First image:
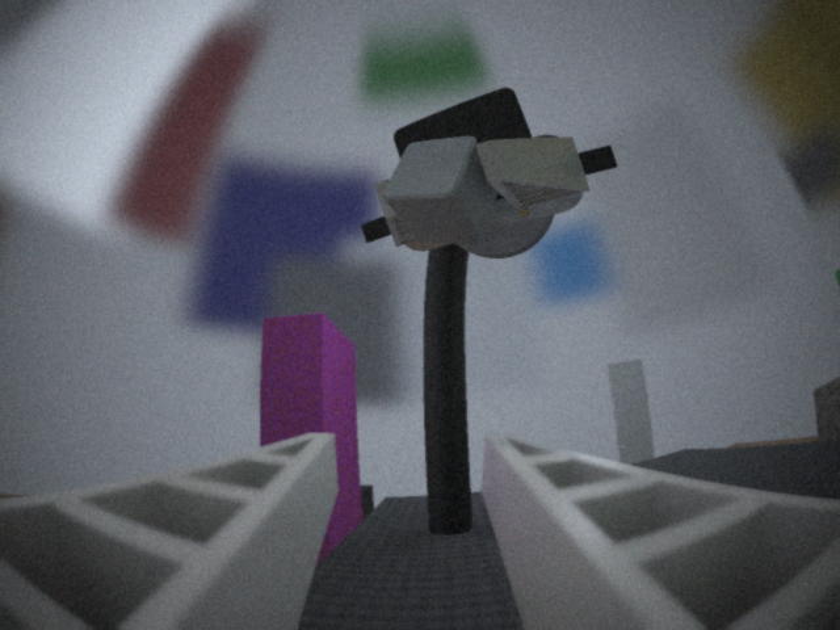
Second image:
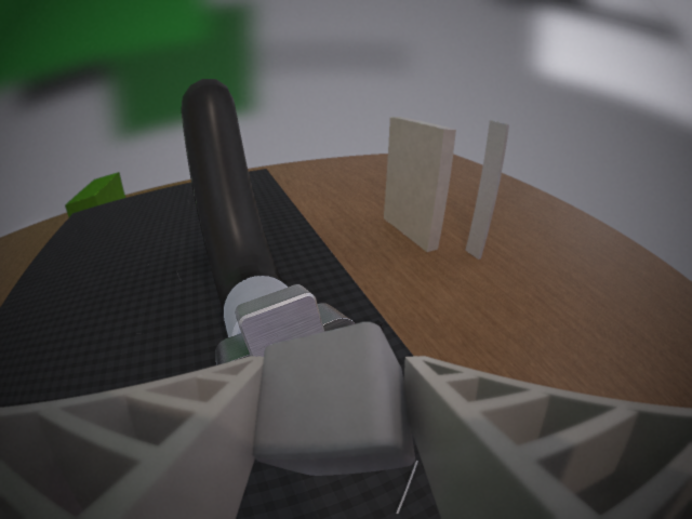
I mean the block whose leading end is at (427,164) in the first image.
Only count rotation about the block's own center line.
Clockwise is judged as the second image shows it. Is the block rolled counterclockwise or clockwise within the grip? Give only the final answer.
counterclockwise
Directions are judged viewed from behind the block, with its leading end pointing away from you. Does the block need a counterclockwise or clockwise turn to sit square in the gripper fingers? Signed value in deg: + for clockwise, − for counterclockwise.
22
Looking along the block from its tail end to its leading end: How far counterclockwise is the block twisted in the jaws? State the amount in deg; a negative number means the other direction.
22
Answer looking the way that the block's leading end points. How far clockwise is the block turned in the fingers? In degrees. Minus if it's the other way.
-22
